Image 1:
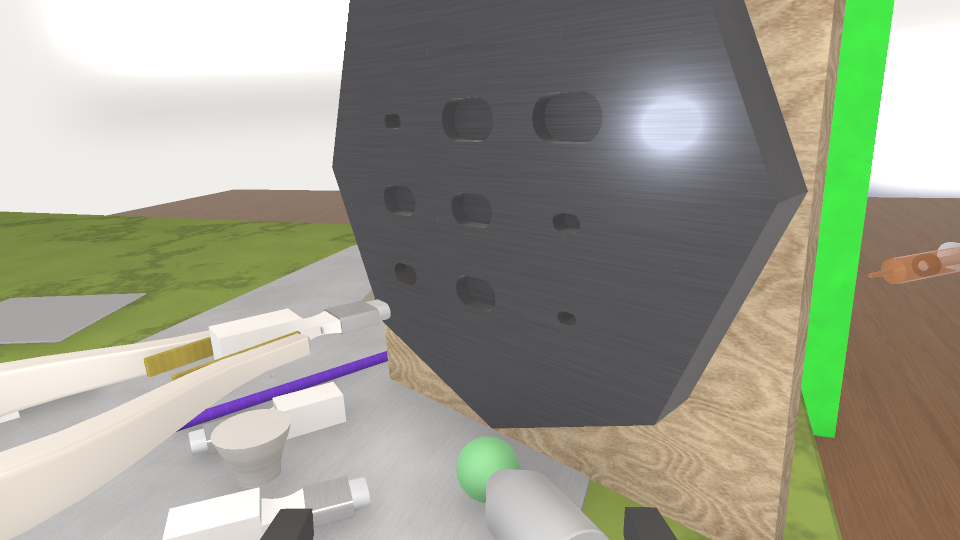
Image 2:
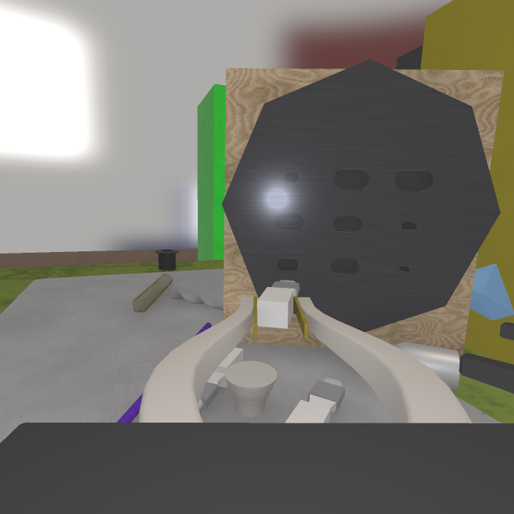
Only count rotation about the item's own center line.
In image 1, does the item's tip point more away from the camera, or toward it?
Away

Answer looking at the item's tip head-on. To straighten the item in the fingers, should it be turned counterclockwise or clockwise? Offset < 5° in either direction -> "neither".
neither

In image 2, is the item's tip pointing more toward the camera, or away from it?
Away
